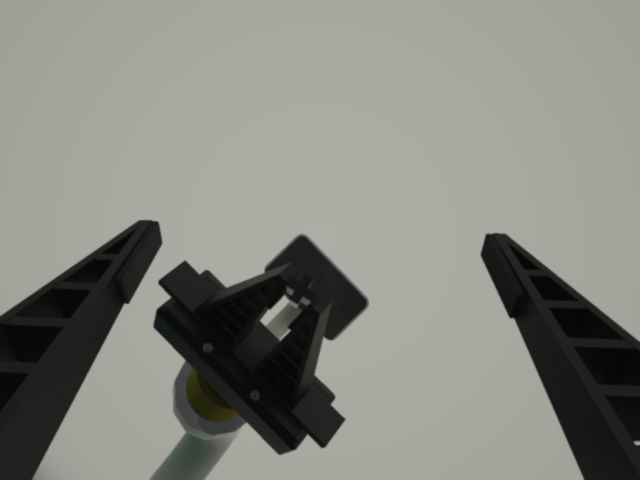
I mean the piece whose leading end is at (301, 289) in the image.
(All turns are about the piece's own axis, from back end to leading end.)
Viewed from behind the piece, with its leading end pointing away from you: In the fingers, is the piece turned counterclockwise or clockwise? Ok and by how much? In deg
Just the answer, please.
Clockwise, 12°
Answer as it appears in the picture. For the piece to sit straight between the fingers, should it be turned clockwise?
Yes
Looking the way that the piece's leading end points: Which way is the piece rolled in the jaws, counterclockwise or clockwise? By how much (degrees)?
Clockwise, 12°
